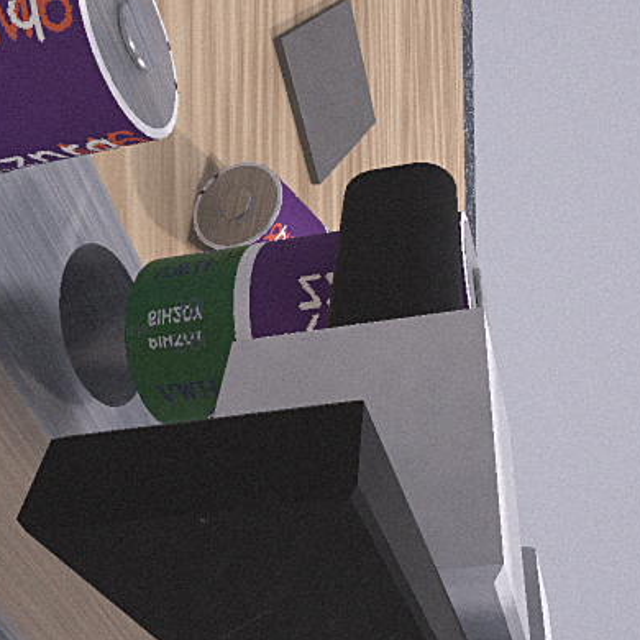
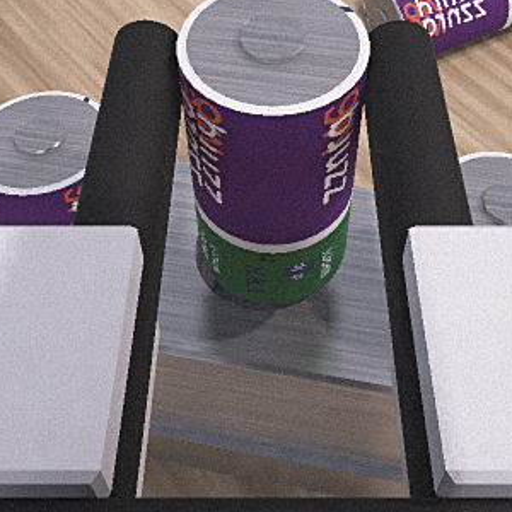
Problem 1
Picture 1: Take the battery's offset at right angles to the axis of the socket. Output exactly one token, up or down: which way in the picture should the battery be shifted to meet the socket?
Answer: up
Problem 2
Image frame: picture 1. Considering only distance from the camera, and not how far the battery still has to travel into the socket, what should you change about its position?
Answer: Move it farther from the camera
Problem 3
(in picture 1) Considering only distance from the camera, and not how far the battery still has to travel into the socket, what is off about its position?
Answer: It is too close to the camera
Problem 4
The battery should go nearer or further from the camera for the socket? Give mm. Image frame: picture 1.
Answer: Further, 3.4 mm.
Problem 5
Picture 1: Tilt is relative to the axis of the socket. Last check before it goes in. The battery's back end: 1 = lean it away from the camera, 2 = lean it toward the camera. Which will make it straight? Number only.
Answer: 1
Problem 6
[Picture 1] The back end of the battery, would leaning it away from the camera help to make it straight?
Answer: Yes
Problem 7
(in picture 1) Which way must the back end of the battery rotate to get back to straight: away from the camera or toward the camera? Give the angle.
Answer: Away from the camera, 5°
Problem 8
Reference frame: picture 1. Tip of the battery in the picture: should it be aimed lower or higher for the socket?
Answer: lower
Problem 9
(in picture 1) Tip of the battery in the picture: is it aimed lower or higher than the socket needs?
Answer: higher
